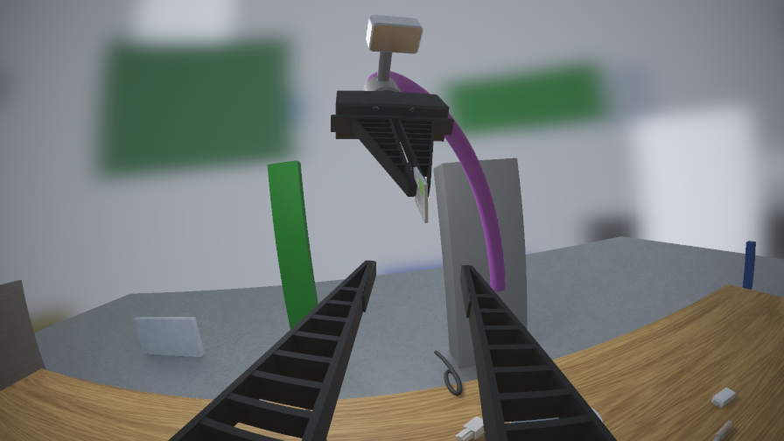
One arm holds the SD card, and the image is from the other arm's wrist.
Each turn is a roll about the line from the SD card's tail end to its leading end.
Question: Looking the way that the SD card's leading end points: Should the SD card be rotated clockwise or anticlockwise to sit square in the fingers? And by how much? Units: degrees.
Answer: anticlockwise, 7 degrees
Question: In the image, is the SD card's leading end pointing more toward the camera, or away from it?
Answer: toward
